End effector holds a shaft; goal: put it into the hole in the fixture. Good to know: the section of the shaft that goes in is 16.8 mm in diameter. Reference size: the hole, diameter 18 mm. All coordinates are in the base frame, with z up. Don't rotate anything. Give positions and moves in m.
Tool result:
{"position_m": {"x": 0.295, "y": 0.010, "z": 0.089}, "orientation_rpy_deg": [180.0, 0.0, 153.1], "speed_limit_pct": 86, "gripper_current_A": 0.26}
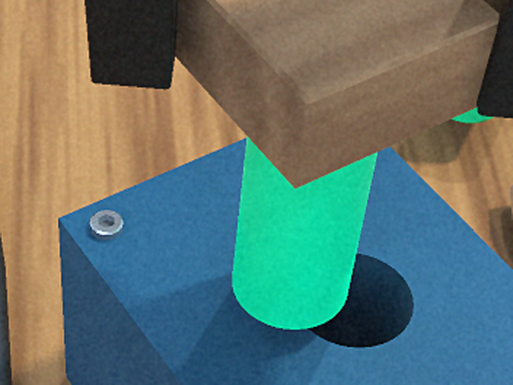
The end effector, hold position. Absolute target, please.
{"x": 0.295, "y": 0.010, "z": 0.089}
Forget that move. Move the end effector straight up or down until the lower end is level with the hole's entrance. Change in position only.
{"x": 0.000, "y": 0.000, "z": -0.004}
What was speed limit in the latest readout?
86%
